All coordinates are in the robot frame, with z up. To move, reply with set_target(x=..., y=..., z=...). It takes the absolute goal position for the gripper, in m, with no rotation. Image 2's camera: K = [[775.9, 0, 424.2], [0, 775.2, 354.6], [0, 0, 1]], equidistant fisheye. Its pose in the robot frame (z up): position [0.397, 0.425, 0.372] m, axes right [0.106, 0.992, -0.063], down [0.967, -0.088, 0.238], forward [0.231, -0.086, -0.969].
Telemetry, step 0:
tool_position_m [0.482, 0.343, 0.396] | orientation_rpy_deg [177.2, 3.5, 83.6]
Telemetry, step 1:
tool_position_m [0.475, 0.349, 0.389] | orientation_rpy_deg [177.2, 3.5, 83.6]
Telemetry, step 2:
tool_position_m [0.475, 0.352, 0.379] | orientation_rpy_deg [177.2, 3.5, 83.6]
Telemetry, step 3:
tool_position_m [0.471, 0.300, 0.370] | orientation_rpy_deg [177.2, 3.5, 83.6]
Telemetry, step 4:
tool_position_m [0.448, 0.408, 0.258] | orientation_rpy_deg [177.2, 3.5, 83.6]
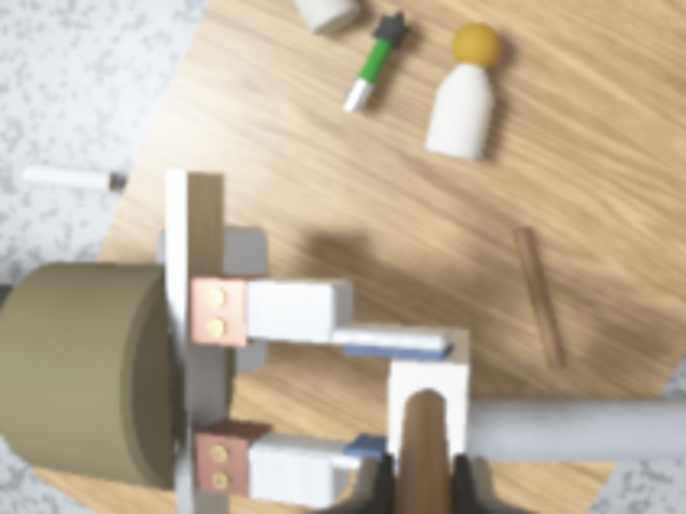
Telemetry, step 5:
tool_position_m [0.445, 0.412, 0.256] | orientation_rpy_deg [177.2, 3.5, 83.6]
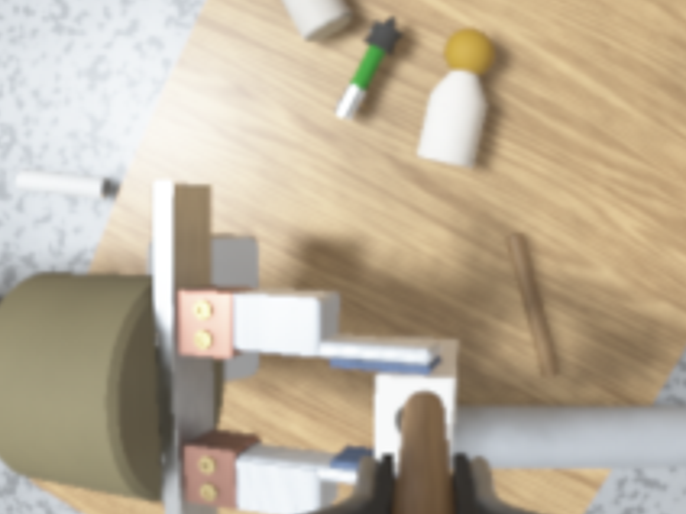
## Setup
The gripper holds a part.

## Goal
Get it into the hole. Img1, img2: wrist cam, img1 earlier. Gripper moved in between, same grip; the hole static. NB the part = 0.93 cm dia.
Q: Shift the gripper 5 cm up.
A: set_target(x=0.445, y=0.412, z=0.306)
